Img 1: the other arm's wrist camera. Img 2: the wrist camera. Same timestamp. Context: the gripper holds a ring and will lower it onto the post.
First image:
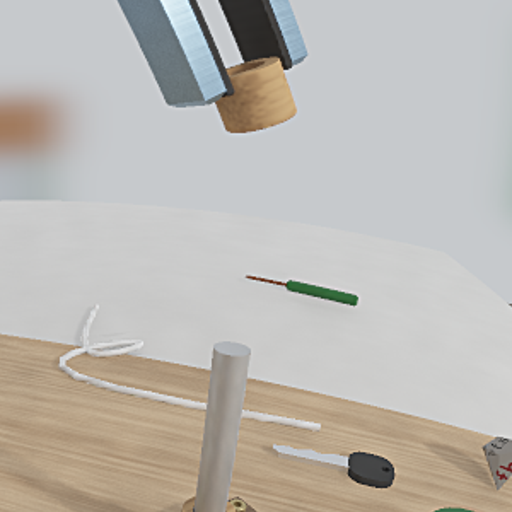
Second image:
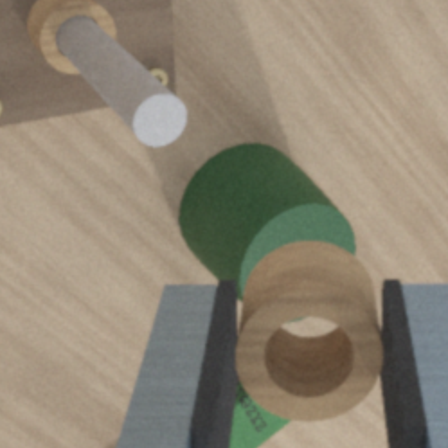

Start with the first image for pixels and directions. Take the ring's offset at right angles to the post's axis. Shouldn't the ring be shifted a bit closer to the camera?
No
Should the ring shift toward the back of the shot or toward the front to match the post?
Toward the back
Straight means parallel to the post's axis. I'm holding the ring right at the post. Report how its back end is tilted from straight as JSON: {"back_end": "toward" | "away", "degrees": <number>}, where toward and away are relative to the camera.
{"back_end": "toward", "degrees": 17.8}
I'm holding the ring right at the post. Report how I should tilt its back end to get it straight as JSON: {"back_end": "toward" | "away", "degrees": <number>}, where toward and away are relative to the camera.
{"back_end": "away", "degrees": 17.8}
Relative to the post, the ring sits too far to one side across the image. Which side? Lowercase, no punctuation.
right
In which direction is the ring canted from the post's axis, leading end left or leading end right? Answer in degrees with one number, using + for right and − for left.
22.2
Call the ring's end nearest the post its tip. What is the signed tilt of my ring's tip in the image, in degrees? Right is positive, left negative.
22.2°
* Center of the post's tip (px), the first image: [232, 348]
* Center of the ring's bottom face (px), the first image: [261, 120]
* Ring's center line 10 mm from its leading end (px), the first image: [245, 77]
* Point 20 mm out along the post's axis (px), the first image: [241, 269]
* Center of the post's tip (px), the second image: [160, 120]
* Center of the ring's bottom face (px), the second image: [309, 300]
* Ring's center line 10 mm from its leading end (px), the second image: [309, 346]
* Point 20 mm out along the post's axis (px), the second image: [205, 166]
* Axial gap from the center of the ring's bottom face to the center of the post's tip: 55 mm
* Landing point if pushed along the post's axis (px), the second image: [156, 137]
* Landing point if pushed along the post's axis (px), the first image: [238, 353]
